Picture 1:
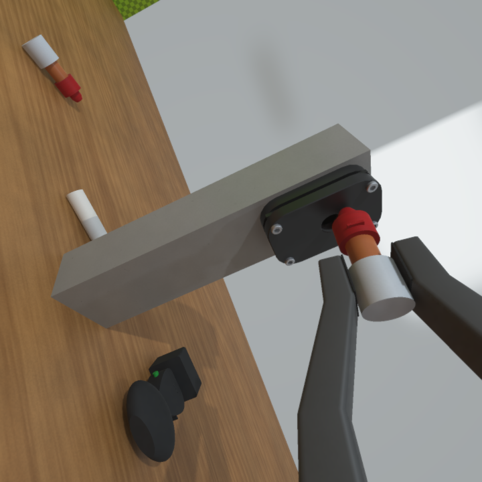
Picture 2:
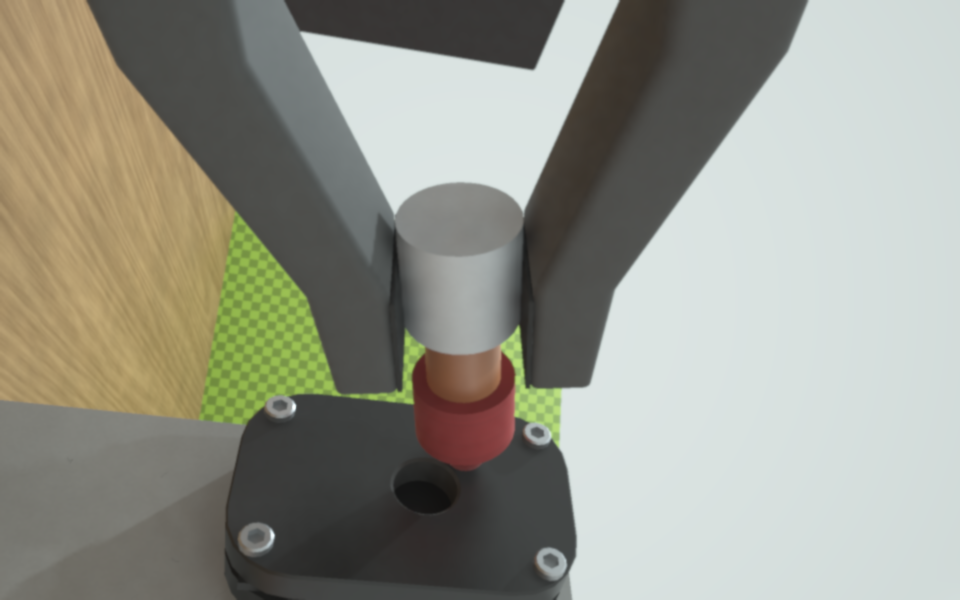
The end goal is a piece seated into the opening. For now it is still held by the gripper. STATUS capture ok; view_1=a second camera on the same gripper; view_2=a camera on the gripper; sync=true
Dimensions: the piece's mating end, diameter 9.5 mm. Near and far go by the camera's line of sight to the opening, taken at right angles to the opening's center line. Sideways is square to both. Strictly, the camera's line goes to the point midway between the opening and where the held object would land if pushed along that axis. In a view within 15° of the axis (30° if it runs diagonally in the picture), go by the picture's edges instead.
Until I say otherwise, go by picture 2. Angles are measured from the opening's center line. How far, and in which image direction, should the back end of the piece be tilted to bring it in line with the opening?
11° to the right
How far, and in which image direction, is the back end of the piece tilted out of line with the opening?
11° to the left
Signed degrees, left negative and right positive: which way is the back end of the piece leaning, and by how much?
-11°
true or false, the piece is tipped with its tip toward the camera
false
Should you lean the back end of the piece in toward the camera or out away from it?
away
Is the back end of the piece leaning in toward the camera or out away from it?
toward
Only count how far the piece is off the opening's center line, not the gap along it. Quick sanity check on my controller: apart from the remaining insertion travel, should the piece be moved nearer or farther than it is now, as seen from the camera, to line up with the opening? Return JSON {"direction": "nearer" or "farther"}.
{"direction": "nearer"}
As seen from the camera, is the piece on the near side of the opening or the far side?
far
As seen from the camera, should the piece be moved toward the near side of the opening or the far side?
near
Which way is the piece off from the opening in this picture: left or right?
right
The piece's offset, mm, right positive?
5.2 mm
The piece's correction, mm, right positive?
-5.2 mm
